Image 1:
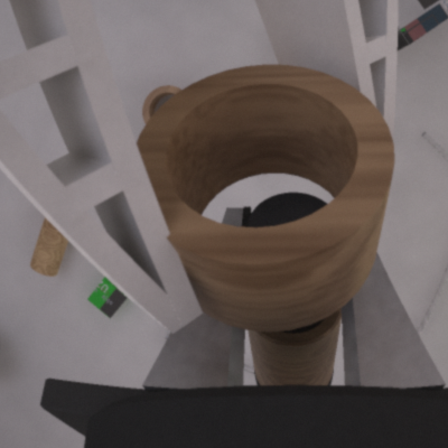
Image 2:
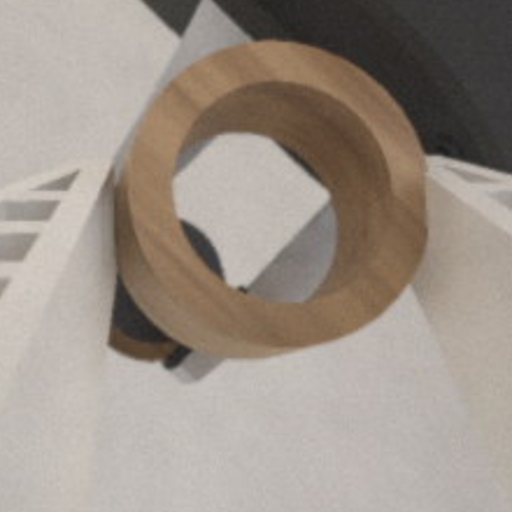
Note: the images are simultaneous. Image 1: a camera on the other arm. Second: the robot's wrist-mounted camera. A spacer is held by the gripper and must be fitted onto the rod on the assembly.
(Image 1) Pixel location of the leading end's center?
(271, 232)
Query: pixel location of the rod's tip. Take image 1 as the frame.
(293, 224)
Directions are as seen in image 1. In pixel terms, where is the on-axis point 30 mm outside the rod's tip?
(293, 101)
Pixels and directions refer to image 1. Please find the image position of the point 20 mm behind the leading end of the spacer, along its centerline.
(261, 153)
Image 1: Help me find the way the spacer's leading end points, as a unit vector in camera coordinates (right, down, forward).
[0.03, 0.63, 0.78]
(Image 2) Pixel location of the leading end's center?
(244, 225)
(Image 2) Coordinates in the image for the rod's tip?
(158, 278)
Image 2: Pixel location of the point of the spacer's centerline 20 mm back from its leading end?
(283, 192)
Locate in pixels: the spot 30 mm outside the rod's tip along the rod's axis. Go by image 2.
(164, 260)
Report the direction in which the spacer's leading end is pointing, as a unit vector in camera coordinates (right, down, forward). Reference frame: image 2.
[-0.28, 0.21, 0.94]
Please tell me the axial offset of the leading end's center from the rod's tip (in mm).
11.7 mm
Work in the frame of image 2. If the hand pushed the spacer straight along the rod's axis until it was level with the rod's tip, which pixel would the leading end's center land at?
(236, 235)
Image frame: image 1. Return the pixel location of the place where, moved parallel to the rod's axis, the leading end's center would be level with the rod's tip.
(273, 273)
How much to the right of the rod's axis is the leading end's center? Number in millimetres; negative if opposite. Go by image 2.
11.1
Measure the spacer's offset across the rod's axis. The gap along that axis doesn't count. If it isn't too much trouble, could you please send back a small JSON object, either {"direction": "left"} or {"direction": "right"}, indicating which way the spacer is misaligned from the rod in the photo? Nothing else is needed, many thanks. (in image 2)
{"direction": "right"}
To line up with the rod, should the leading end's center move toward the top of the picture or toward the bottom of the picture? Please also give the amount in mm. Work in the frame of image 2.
Down, 6.4 mm
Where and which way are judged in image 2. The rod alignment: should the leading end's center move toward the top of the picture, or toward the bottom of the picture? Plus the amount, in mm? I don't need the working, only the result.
Down, 6.4 mm
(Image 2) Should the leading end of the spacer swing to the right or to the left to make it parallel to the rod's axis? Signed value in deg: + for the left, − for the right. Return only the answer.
-6.6
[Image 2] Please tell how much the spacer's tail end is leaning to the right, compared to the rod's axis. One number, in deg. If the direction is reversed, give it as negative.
6.6
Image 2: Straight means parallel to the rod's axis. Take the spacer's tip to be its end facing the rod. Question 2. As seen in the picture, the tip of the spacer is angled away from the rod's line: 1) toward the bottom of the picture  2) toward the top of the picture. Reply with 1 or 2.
1
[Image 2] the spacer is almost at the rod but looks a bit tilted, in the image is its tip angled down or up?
its tip is angled down.
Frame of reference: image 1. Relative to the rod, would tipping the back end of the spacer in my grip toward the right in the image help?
Yes
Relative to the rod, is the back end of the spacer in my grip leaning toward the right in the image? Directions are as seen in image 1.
No
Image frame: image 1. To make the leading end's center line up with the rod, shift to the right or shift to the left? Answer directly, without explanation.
Right
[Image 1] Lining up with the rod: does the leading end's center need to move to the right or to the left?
Right
